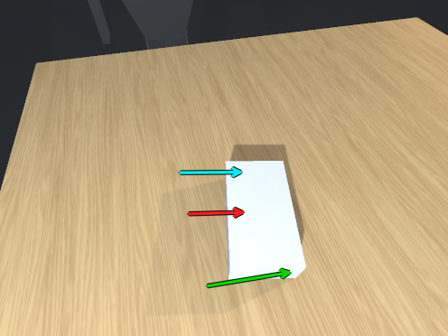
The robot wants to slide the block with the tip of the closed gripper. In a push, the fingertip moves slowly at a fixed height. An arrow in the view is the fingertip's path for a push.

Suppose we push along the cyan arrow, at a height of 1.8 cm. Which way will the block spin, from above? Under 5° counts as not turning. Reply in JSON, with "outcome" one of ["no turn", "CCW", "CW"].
{"outcome": "CW"}
